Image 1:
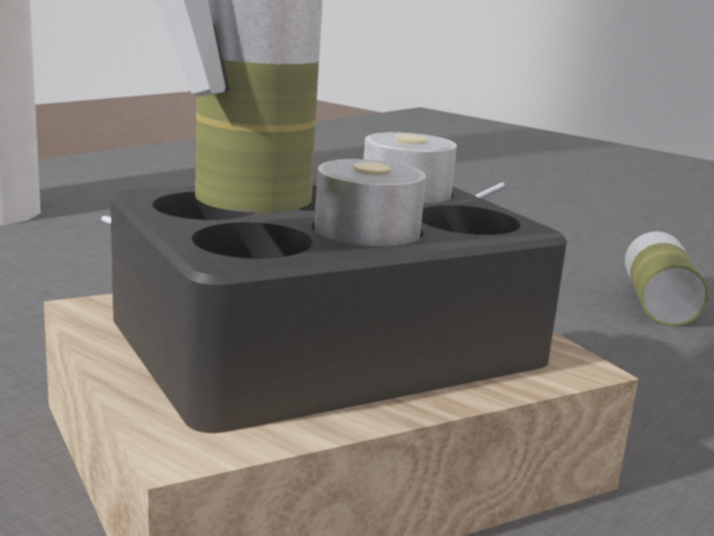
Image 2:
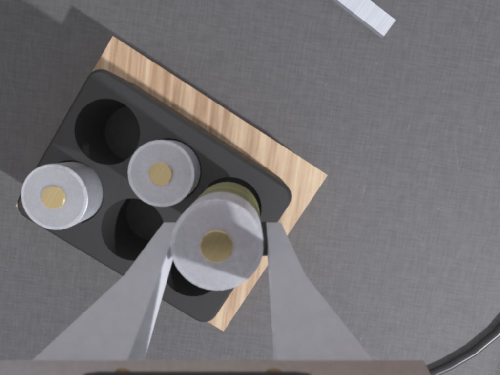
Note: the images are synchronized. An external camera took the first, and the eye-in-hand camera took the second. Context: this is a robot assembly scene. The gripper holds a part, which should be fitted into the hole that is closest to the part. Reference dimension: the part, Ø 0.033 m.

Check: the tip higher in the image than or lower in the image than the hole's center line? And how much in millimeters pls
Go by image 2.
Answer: 0 mm

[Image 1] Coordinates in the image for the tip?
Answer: (253, 197)

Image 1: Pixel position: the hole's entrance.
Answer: (252, 239)

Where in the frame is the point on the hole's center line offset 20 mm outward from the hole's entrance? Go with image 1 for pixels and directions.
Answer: (254, 172)

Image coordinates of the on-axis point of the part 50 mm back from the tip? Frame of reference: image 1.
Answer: (260, 17)

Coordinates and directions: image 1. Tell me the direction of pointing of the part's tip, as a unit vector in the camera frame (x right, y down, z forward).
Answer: [-0.07, 0.94, 0.33]

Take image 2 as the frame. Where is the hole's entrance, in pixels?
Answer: (229, 208)

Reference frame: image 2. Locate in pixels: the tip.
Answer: (227, 213)

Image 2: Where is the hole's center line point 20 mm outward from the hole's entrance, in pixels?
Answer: (227, 216)

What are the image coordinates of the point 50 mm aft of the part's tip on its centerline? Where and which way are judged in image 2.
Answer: (219, 238)

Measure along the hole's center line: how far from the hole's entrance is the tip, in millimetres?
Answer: 12 mm

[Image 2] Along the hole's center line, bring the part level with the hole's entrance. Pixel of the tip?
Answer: (228, 209)

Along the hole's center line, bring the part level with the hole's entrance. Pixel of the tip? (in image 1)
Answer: (252, 238)
